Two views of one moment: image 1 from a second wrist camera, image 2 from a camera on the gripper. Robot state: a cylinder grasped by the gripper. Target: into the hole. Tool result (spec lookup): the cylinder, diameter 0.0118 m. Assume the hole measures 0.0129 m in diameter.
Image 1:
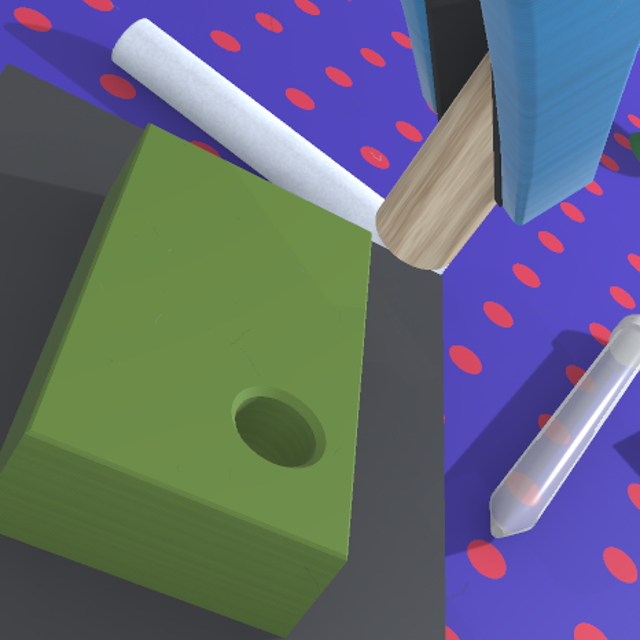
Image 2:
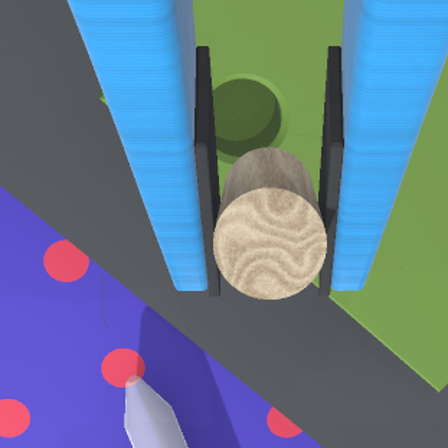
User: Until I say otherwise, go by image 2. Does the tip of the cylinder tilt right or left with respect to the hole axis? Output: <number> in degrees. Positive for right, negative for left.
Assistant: +2.4
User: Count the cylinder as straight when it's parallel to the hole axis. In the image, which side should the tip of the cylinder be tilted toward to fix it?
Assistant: Left
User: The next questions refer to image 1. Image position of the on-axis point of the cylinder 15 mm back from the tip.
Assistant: (470, 159)
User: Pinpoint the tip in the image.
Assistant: (416, 233)
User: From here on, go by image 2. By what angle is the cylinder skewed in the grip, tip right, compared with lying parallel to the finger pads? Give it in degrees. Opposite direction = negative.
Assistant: -0.2
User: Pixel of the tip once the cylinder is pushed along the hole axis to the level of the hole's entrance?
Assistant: (242, 116)
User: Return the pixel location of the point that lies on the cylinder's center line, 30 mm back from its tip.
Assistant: (269, 229)
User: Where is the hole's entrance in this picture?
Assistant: (242, 119)
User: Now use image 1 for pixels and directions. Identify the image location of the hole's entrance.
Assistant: (279, 426)
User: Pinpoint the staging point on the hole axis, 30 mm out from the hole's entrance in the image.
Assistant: (384, 280)
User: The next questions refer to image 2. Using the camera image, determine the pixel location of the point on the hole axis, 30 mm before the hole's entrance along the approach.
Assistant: (261, 175)
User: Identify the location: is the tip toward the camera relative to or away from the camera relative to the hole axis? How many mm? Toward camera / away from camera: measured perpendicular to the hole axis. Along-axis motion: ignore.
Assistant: 0 mm
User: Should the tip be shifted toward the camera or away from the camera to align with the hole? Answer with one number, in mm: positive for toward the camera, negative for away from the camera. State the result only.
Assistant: 0
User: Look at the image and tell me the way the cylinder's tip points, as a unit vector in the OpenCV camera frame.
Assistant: [-0.01, -0.20, 0.98]
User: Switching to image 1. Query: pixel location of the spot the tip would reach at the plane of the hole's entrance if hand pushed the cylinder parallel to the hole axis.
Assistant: (276, 426)
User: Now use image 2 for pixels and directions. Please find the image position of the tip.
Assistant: (268, 191)
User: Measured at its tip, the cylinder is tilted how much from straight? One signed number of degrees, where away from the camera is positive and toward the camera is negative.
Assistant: +11.4°
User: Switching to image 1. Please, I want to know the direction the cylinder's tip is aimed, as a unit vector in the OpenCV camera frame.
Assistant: [-0.50, 0.65, 0.58]
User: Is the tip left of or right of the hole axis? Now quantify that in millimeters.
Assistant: 0 mm
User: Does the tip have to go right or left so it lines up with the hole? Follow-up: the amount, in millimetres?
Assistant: 0 mm
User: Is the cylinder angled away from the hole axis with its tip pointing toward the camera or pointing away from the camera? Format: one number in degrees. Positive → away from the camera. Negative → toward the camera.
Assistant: +11.7
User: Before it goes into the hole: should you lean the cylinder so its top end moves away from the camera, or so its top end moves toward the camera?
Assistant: away
